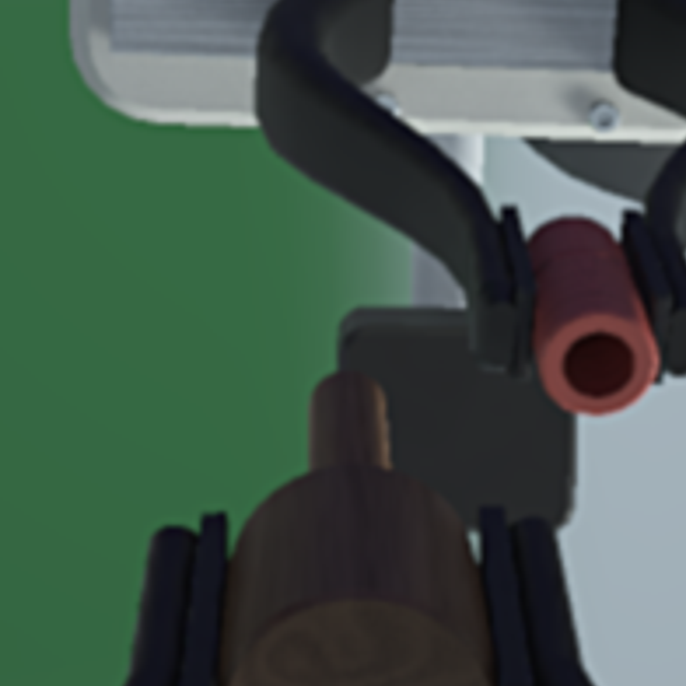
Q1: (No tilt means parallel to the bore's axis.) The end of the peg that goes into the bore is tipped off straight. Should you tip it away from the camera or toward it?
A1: toward

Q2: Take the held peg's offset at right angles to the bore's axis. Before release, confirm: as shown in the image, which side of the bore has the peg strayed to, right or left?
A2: Left

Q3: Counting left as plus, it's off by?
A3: 23.6 mm

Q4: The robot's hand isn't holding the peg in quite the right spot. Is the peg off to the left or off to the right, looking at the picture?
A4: It's off to the left.

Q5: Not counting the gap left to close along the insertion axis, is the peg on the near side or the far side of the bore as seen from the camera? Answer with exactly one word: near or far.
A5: near

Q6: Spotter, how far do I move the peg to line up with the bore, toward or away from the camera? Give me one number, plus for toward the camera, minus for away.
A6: -6.2 mm

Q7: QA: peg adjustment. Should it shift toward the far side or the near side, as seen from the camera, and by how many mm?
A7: Far side, 6.2 mm
